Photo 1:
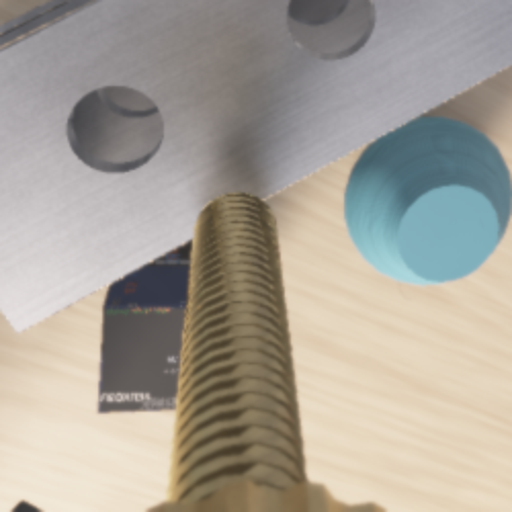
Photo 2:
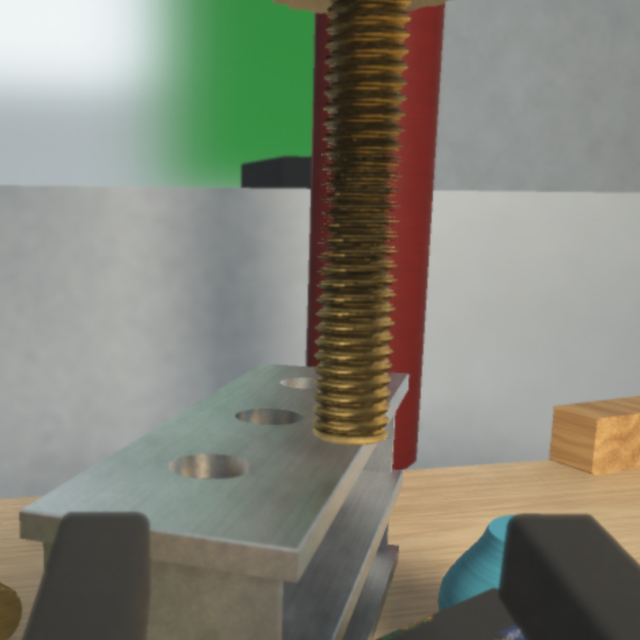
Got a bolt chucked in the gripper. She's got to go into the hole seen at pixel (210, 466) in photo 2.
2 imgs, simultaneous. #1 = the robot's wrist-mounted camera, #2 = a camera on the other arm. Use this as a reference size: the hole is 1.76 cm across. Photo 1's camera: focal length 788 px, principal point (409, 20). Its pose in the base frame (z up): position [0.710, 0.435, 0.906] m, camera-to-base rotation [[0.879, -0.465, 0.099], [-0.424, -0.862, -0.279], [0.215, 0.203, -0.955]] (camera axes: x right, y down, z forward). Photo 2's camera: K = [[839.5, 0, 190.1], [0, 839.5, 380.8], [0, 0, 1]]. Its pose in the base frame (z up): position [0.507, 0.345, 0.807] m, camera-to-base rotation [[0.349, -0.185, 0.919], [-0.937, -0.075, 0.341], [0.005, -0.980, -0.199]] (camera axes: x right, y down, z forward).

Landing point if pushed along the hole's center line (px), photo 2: (348, 465)
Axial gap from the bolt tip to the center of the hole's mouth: 6.5 mm
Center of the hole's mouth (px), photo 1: (115, 129)

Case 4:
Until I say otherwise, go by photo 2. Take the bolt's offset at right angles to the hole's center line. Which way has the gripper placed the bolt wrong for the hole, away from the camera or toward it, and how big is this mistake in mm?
Away from the camera, 4.1 mm.

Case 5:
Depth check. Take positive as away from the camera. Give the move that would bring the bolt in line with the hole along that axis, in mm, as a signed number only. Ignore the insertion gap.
-4.1
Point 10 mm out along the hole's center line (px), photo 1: (107, 148)
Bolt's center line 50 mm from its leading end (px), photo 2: (360, 188)
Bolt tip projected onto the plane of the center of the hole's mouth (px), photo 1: (235, 213)
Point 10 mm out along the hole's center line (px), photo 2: (211, 419)
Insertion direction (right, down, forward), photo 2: [-0.01, 0.98, 0.20]
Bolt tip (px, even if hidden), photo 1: (235, 227)

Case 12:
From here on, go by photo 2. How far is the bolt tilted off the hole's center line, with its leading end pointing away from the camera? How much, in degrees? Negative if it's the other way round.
0
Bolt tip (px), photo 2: (349, 435)

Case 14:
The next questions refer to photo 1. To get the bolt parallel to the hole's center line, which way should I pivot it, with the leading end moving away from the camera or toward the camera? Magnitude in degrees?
0°
